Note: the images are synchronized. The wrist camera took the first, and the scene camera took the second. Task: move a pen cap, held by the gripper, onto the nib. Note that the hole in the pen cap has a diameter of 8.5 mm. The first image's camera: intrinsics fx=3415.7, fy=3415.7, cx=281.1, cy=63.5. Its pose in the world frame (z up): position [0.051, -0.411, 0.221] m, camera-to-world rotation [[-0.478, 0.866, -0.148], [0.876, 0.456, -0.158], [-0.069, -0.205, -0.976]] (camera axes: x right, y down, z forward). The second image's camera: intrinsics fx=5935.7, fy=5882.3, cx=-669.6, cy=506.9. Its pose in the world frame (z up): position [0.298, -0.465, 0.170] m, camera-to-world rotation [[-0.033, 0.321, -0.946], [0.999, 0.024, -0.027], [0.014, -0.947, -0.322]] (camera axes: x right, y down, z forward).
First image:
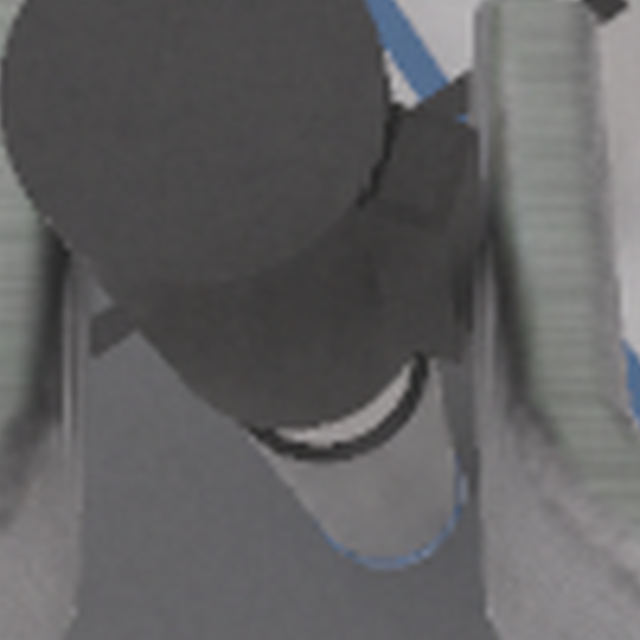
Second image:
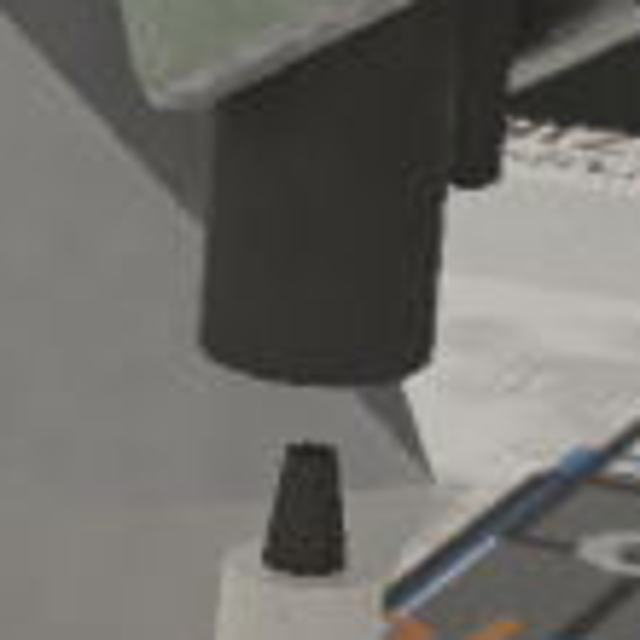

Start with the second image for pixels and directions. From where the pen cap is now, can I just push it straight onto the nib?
Yes. It's lined up and straight, so slide it straight on.

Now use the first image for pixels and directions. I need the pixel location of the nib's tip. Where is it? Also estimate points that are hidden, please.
(301, 311)

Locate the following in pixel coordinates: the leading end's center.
(289, 294)

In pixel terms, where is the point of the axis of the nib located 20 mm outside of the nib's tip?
(264, 232)

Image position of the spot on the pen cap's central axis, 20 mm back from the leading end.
(249, 210)

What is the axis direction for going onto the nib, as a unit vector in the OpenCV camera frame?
[0.07, 0.20, 0.98]

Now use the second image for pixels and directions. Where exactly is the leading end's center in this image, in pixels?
(315, 354)

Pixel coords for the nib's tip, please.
(311, 450)

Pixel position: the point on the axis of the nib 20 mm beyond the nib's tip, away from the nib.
(342, 28)

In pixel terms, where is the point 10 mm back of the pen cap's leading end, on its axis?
(330, 144)

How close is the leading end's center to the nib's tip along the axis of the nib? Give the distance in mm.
4.6 mm

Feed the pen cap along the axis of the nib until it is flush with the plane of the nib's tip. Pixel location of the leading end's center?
(308, 450)

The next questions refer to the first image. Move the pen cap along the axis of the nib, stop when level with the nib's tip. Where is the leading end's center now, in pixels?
(297, 310)
